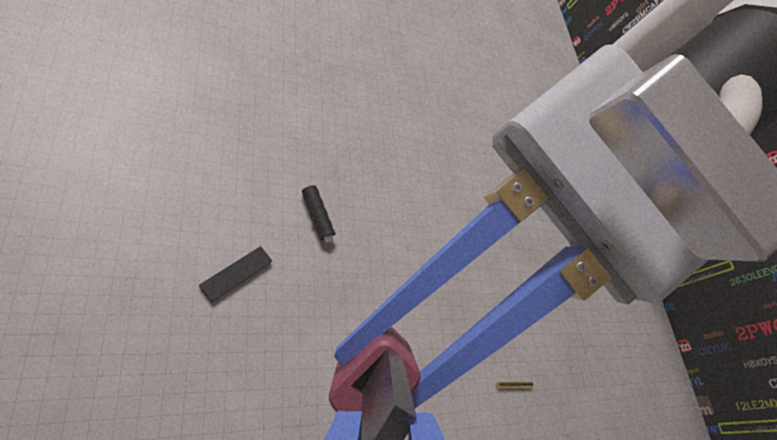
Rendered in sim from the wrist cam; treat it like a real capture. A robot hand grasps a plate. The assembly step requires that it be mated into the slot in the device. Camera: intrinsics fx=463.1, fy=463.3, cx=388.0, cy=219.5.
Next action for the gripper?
Roll the plate 14° clockwise, as seen from its back end. Shift the plate 0.0033 m to the left and 0.0005 m away from the viewer. Then slide it straight in.
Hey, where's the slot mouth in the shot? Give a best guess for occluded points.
(374, 374)
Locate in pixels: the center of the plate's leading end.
(382, 372)
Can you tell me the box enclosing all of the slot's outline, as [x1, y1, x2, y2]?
[350, 350, 398, 398]
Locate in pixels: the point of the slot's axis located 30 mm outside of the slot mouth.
(375, 399)
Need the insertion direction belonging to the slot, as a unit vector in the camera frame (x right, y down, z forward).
[-0.04, 0.05, 1.00]
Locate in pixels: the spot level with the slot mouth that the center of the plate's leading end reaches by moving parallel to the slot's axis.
(382, 372)
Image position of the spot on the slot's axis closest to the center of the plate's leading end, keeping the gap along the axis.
(374, 374)
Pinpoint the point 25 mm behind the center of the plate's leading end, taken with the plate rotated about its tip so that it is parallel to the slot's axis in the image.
(384, 392)
